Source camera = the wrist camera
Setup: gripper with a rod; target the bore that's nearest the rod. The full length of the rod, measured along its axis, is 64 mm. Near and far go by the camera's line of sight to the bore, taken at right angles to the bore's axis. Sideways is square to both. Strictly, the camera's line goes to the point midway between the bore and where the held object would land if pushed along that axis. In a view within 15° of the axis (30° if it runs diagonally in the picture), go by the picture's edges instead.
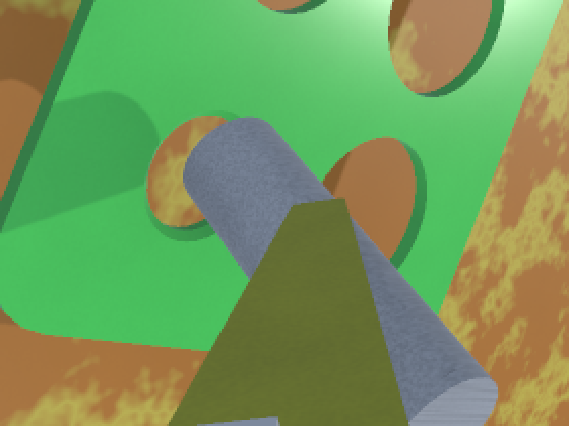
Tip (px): (231, 161)
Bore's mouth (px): (203, 176)
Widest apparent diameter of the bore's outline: 123 px
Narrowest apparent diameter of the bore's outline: 91 px
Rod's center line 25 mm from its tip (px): (301, 249)
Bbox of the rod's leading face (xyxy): [182, 117, 277, 203]
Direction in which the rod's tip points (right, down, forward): [-0.52, -0.53, 0.67]
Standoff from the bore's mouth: 13.4 mm
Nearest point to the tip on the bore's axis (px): (244, 199)
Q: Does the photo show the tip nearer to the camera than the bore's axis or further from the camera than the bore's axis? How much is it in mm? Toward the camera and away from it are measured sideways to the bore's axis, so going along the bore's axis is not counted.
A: 7.8 mm nearer
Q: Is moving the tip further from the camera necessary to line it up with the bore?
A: Yes
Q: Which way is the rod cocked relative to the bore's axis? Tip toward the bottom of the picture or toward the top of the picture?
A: Up
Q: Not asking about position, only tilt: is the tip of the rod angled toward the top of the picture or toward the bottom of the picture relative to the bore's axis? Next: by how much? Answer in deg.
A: 18° up
